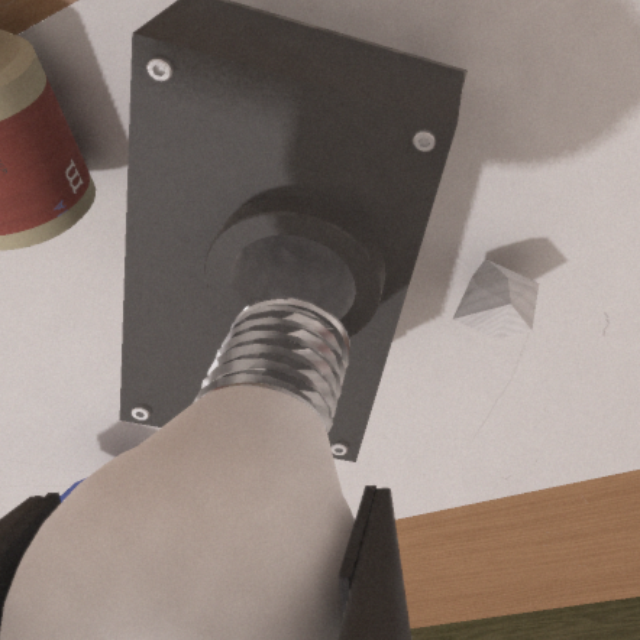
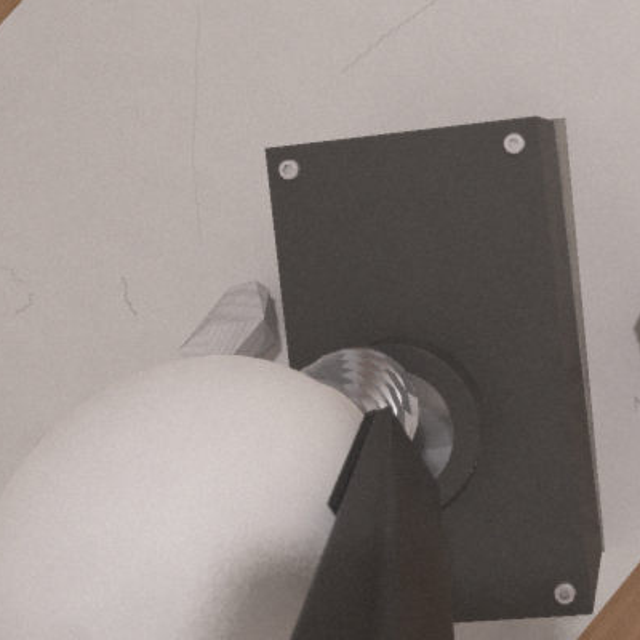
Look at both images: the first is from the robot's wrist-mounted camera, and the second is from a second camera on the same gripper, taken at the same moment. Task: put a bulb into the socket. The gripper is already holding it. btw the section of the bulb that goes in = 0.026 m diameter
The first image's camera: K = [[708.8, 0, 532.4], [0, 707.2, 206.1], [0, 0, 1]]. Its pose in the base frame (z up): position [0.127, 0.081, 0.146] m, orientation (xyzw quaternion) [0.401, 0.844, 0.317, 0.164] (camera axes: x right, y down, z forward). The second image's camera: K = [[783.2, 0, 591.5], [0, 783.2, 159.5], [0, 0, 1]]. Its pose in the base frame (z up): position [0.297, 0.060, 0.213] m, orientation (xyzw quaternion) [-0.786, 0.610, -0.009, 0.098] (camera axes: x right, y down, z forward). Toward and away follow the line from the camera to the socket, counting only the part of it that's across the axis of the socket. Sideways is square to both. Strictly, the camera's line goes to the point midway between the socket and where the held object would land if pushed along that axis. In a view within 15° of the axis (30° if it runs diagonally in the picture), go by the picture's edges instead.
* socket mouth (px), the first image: (293, 285)
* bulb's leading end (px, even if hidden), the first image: (292, 339)
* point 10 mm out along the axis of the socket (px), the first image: (281, 315)
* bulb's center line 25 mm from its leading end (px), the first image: (258, 430)
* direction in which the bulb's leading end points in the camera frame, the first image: [-0.03, -0.53, 0.85]
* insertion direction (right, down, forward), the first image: [-0.03, -0.53, 0.85]
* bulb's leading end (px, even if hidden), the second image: (360, 407)
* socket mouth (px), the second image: (392, 432)
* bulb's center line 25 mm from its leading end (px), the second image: (306, 453)
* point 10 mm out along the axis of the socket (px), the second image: (375, 450)
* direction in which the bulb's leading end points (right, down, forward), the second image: [0.09, -0.01, 1.00]
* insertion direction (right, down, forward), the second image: [0.09, -0.01, 1.00]
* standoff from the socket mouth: 8 mm
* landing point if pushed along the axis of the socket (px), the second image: (374, 395)
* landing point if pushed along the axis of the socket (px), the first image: (301, 315)

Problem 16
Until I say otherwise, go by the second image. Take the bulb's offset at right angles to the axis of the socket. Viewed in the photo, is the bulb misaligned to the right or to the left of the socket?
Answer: Left

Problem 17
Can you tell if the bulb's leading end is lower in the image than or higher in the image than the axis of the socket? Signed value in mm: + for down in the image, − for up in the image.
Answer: -8

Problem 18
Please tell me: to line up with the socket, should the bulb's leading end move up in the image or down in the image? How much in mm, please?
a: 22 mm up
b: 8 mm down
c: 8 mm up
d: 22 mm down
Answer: b
